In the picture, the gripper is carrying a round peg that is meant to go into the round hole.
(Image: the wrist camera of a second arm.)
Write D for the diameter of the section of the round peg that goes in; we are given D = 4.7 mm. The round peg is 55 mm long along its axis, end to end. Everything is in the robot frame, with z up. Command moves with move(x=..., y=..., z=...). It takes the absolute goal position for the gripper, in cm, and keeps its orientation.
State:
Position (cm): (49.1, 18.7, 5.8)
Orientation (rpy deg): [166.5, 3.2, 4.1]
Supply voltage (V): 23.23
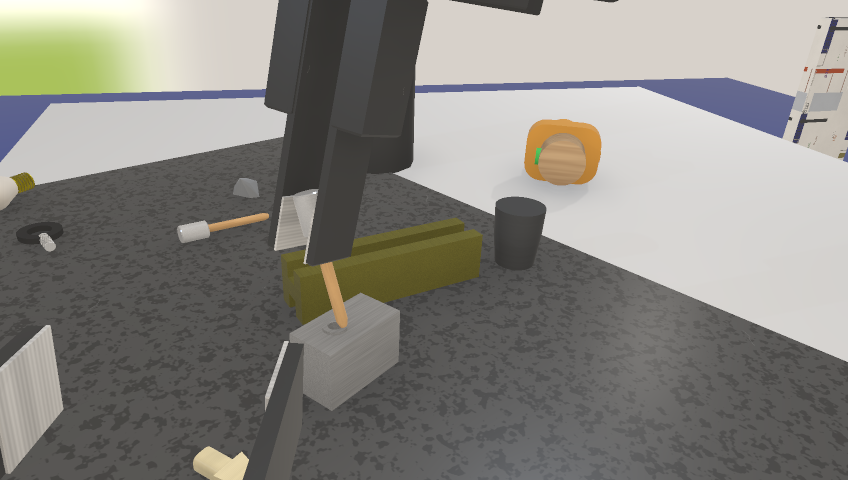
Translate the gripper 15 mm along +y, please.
move(x=49.1, y=20.2, z=5.8)
